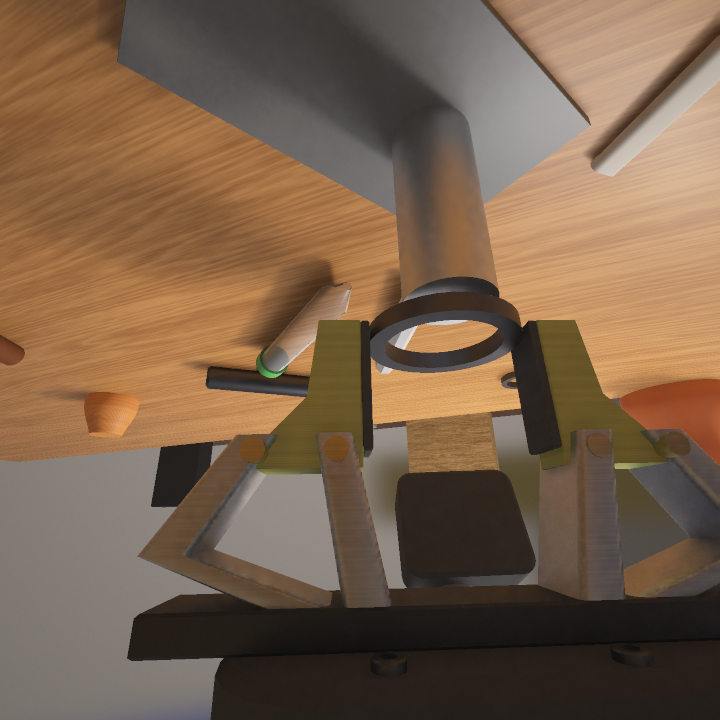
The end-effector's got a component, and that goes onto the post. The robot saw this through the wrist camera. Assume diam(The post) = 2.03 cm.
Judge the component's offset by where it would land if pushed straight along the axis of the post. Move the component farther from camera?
No
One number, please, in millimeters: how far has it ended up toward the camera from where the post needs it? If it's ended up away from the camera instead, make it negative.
-9.3 mm
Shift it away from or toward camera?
Toward
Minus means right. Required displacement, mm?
-2.6 mm
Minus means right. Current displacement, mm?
2.6 mm
